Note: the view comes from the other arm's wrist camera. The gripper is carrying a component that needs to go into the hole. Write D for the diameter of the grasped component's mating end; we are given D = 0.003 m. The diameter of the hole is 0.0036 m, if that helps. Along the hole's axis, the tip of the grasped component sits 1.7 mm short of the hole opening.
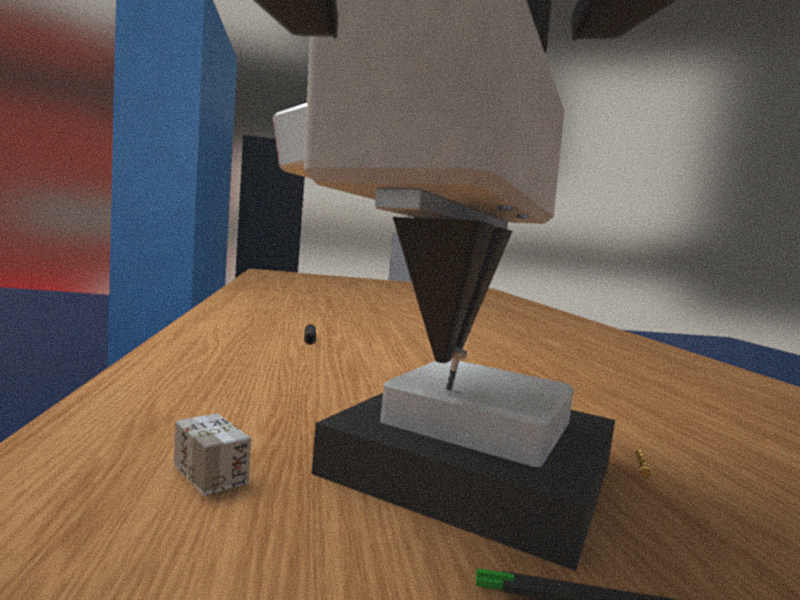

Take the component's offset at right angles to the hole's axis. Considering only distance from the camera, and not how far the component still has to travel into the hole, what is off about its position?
It is too close to the camera
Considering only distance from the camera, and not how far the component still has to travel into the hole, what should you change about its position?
Move it farther from the camera
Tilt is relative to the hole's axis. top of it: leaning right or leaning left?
right
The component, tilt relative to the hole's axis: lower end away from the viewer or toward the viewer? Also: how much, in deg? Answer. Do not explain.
Away, 4 degrees
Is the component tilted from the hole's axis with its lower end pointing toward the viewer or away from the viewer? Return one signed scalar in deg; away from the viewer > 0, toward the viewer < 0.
4
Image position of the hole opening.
[457, 391]
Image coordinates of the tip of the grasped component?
[448, 389]
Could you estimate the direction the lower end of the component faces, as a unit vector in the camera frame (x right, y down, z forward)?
[-0.21, 0.95, 0.21]
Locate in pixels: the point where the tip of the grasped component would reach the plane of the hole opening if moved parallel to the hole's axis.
[448, 393]
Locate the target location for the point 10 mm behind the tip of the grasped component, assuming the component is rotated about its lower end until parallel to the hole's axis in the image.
[451, 365]
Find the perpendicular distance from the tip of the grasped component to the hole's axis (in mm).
5.5 mm
